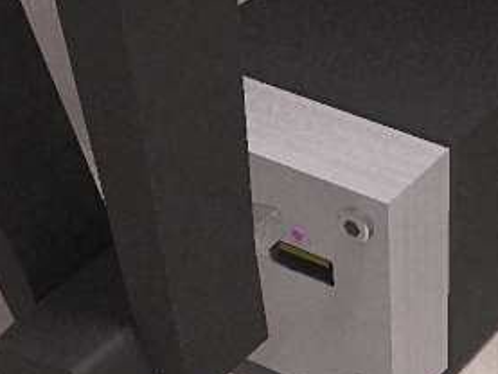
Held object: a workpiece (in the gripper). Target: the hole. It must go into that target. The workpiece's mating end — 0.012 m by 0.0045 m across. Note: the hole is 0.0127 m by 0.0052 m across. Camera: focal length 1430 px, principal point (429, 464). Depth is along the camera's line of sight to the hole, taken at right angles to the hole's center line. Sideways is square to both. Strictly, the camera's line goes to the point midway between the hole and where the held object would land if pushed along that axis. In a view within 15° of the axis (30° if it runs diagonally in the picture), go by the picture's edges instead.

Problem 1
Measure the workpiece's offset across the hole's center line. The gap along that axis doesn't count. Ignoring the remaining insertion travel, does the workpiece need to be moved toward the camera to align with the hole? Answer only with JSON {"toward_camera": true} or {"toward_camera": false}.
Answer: {"toward_camera": false}

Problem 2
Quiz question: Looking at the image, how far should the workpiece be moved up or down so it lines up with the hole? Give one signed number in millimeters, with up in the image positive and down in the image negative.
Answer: -10.2 mm

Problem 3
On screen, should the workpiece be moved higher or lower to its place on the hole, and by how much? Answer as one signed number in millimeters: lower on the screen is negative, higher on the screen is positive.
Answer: -10.2 mm

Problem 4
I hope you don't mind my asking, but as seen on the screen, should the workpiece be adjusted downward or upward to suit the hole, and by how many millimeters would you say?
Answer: Downward, 10.2 mm

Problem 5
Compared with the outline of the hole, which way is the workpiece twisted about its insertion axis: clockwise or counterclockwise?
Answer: It's twisted counterclockwise.
